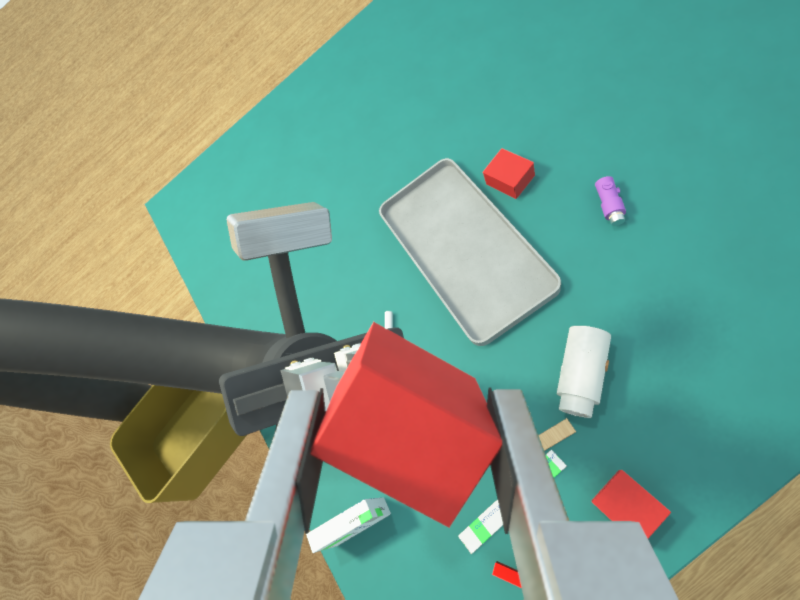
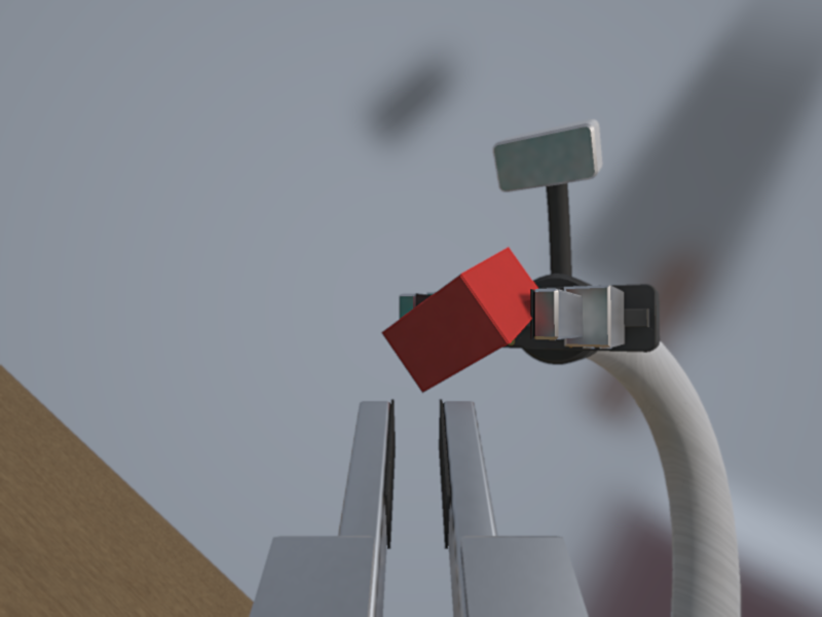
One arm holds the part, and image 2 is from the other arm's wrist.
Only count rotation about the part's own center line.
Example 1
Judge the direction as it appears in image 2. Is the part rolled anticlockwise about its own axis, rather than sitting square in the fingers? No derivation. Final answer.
yes
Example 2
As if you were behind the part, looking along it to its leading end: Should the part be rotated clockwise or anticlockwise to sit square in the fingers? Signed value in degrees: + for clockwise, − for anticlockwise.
-30.0
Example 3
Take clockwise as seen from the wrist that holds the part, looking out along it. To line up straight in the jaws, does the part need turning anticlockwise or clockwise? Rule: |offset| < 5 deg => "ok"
anticlockwise
